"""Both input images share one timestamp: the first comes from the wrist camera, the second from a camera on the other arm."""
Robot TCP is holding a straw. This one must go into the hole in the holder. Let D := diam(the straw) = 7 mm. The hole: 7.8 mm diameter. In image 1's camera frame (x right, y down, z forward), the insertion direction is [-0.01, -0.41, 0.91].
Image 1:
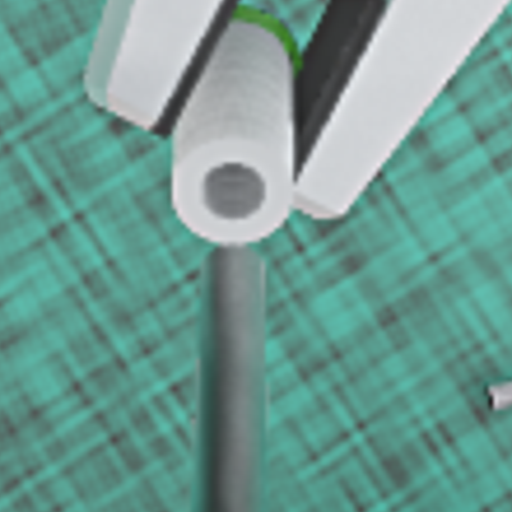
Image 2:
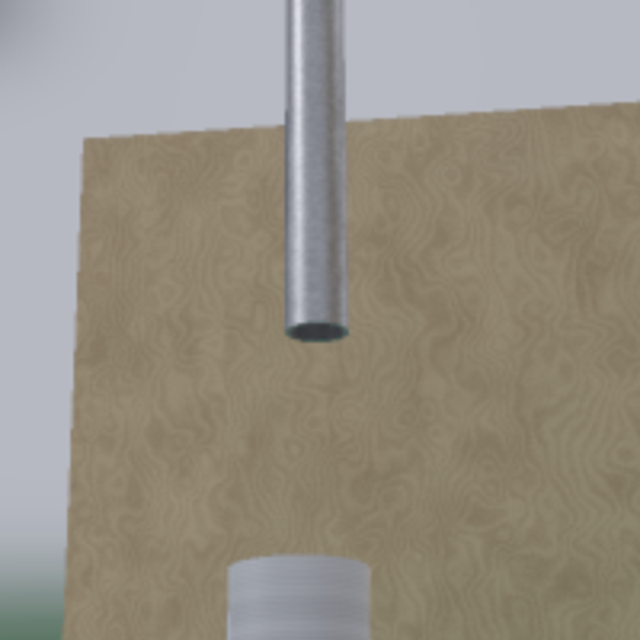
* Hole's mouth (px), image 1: (233, 191)
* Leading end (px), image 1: (232, 271)
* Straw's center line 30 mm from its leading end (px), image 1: (230, 440)
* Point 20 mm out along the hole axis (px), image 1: (231, 283)
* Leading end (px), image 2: (317, 332)
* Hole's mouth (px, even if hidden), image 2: (298, 568)
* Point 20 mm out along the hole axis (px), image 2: (298, 379)
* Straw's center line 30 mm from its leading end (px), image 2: (315, 86)
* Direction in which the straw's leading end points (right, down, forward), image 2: [0.01, 0.88, -0.47]
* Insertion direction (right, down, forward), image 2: [0.01, 0.88, -0.47]
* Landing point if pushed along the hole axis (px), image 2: (318, 561)
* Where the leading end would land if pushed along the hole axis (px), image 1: (234, 160)

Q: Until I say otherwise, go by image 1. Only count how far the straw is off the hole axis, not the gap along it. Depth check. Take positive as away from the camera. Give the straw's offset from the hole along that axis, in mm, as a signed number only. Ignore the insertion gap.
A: -4.2
